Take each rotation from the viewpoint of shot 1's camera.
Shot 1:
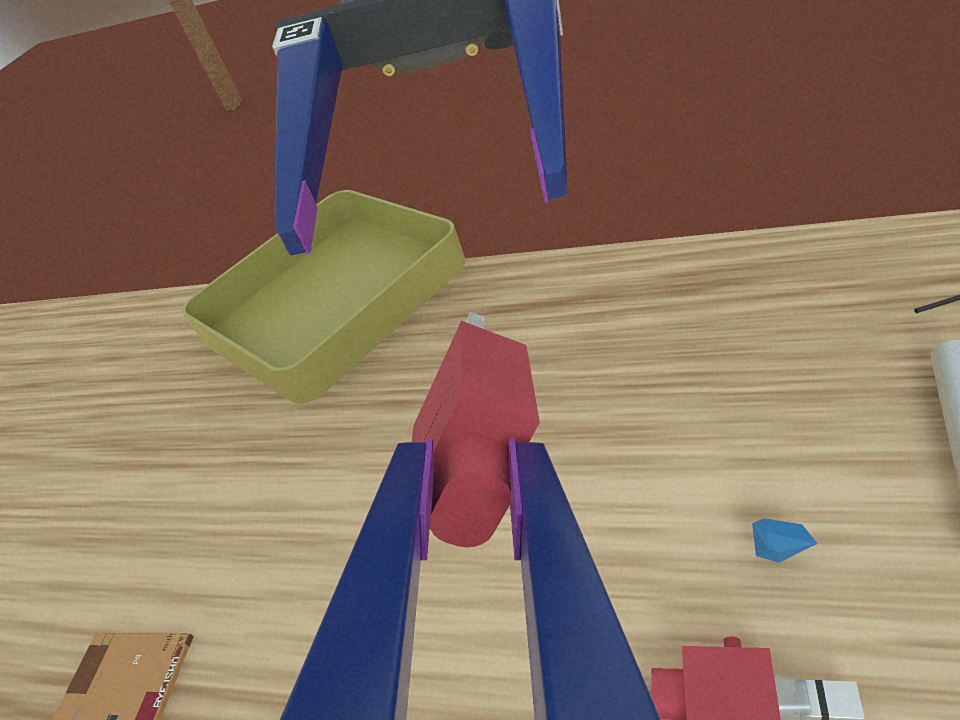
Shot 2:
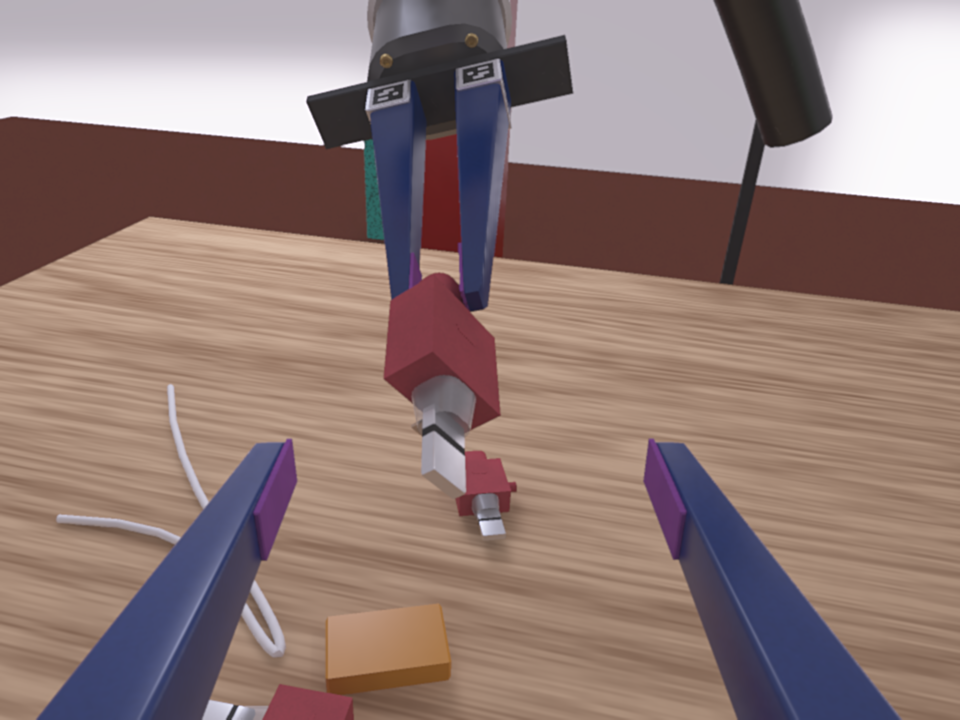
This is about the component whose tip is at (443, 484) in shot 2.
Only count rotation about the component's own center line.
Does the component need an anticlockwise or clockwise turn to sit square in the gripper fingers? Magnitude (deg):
23° anticlockwise
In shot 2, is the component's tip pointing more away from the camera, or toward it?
toward
